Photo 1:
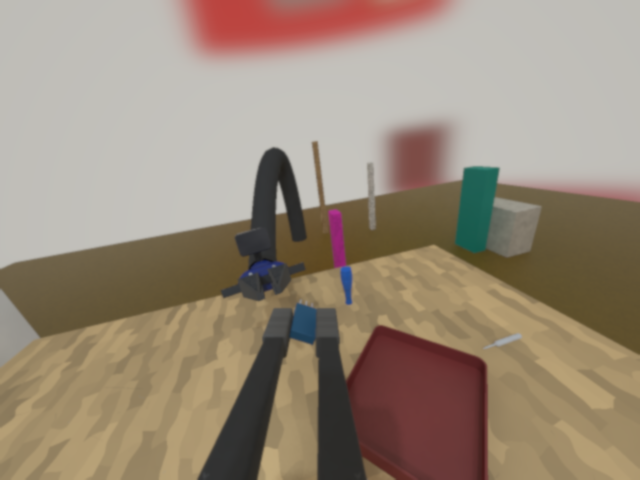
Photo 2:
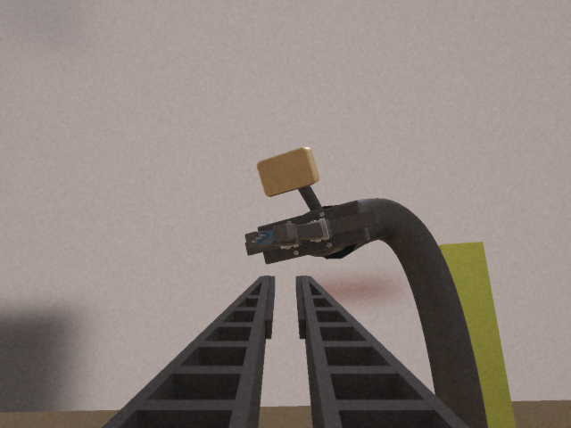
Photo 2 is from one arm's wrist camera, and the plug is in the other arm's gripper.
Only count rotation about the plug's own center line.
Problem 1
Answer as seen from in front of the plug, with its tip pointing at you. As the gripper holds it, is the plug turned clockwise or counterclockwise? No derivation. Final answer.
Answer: Counterclockwise

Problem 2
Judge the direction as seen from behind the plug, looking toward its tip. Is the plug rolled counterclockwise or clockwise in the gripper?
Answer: Clockwise

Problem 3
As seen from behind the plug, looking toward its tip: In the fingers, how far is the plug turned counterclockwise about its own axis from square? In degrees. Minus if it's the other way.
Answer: -20
